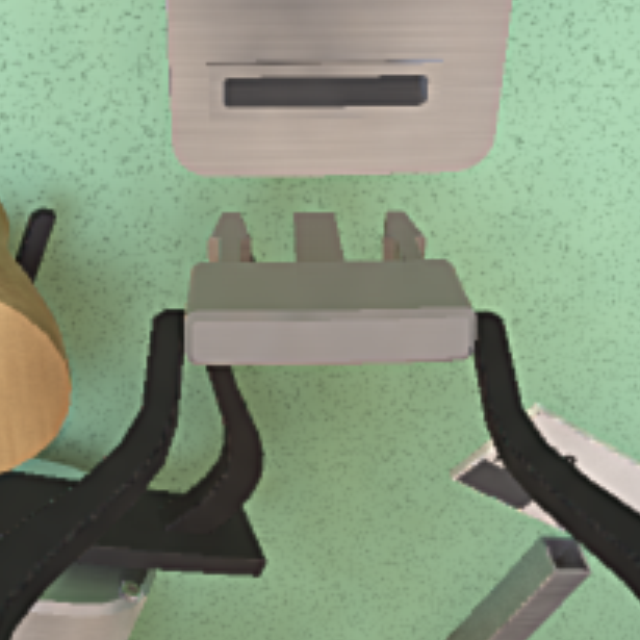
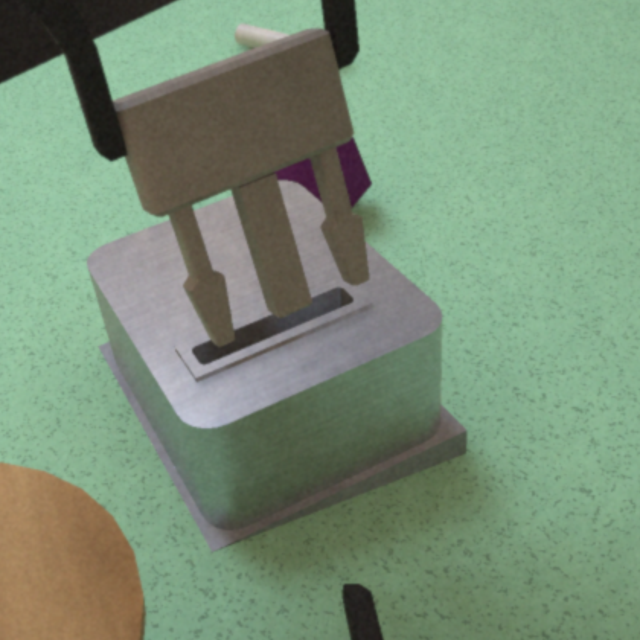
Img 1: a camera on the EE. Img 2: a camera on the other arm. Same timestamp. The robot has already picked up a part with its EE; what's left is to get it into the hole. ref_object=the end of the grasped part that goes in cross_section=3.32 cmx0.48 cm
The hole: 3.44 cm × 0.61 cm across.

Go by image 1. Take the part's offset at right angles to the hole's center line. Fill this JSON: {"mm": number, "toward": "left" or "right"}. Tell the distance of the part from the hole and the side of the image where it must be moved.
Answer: {"mm": 5, "toward": "right"}

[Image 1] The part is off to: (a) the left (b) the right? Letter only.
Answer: a

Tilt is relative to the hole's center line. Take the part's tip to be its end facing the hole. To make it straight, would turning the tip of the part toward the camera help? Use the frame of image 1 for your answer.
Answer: Yes

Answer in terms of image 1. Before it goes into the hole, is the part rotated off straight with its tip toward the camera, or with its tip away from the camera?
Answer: It's rotated with its tip away from the camera.

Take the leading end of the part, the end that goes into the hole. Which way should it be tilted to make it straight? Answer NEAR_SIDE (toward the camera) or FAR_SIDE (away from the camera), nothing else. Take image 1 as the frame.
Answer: NEAR_SIDE

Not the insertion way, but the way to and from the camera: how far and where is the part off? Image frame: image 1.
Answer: 15 mm too far from the camera
